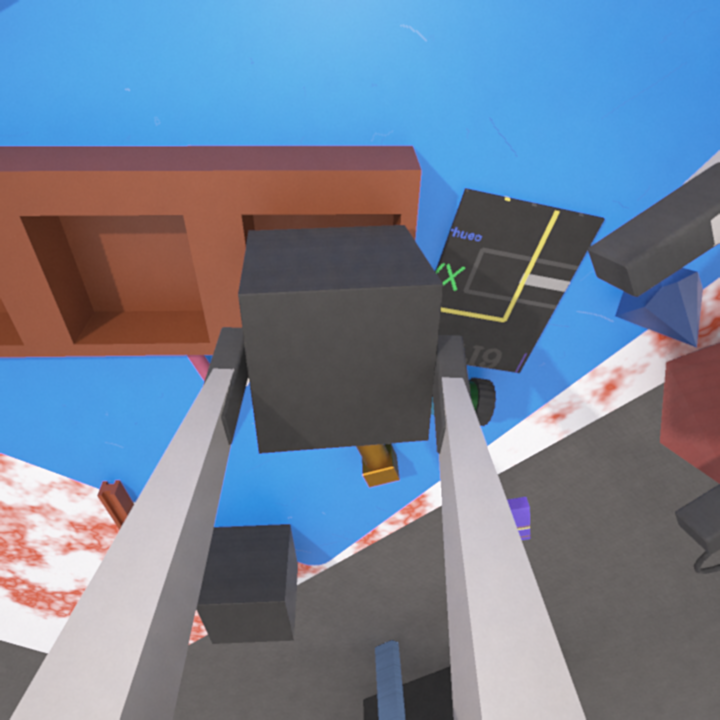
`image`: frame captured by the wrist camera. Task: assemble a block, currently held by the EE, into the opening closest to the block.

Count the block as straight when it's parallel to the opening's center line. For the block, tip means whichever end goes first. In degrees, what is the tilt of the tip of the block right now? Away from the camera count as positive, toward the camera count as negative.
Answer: +8°

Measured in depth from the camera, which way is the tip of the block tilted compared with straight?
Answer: Away from the camera

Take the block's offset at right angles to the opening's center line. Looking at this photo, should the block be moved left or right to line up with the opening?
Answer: It should be moved left.

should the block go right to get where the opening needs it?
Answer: no

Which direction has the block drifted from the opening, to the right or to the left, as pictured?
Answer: It has drifted to the right.

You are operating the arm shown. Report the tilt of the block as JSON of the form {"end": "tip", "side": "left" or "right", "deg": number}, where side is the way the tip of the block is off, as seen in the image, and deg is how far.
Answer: {"end": "tip", "side": "left", "deg": 5}

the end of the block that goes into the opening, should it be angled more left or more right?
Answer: right
